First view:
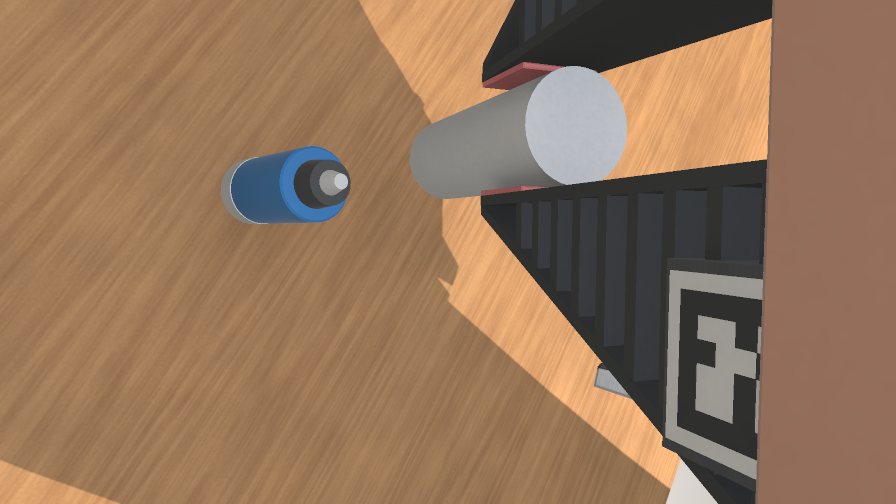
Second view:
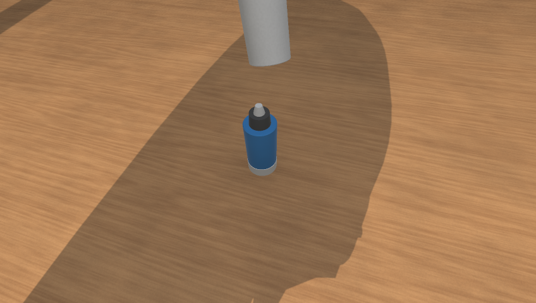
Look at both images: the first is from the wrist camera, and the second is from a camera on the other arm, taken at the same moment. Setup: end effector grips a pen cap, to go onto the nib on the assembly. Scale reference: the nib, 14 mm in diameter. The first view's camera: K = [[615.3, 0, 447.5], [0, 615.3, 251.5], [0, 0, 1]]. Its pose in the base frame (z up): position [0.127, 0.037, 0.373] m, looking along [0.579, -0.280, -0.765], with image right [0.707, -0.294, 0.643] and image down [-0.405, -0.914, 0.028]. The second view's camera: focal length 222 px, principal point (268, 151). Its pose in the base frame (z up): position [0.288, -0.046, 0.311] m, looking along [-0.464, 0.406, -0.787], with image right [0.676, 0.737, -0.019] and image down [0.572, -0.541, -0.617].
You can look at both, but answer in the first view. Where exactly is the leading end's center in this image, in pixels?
(445, 160)
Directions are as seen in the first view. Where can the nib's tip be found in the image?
(341, 181)
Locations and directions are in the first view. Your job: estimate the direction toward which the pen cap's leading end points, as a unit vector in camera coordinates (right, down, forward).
[-0.37, -0.05, 0.93]
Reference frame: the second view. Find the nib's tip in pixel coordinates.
(258, 105)
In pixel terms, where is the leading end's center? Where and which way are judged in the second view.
(269, 60)
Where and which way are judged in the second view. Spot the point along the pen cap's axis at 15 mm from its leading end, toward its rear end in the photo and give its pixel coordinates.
(264, 21)
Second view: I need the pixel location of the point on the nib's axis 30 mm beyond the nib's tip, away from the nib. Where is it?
(255, 55)
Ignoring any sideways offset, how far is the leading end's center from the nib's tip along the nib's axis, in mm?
32 mm
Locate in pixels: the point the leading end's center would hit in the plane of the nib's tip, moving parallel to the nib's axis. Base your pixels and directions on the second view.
(270, 114)
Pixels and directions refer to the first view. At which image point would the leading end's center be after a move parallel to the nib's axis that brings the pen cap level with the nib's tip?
(372, 170)
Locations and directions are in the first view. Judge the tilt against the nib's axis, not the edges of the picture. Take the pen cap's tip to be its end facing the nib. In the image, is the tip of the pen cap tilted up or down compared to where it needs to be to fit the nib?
down
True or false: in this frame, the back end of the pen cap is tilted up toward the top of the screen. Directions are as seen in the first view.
True
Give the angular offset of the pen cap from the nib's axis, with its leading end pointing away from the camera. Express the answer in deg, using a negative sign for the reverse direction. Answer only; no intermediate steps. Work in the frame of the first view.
18
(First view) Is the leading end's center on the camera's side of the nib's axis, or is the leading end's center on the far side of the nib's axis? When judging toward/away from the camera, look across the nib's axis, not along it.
Far side
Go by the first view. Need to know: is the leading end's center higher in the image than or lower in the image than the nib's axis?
Higher
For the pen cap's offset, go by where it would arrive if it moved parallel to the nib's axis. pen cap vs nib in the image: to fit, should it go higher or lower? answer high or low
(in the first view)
low
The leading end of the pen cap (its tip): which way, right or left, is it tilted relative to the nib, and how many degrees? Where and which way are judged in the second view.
Right, 6°
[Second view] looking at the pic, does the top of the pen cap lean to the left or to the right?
left
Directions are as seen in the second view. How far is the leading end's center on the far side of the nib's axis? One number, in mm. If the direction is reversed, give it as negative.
-8
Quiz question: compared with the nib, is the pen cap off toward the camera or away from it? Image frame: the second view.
Toward it
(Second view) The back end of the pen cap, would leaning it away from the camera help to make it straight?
No
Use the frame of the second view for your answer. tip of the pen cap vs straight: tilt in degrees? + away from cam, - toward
-18°
